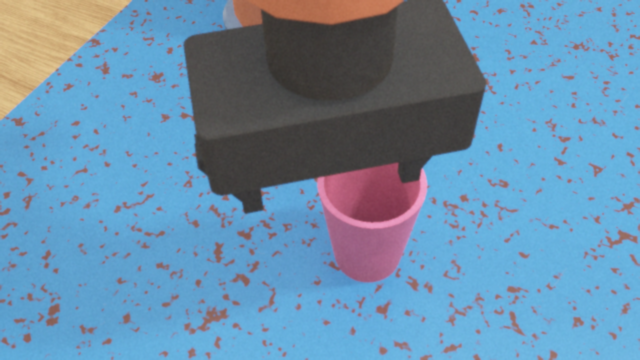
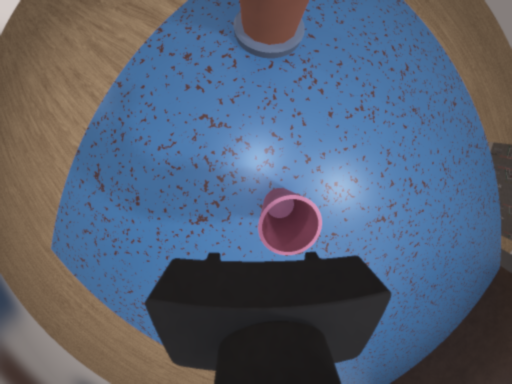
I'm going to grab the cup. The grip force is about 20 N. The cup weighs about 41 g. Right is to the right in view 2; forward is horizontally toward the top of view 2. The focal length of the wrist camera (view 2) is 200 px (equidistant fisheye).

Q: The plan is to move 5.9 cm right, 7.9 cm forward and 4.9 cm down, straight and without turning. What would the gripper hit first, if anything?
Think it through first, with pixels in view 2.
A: Path of the gripper's tip: [263, 257] to [319, 159]
Height above the table: 10.1 cm to 5.2 cm
Nothing is in the way.
Answer: Nothing

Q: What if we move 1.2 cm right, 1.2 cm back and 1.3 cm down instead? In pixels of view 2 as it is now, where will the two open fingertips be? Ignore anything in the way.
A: [236, 261] and [312, 259]

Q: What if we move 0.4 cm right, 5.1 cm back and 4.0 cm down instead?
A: [232, 276] and [294, 275]
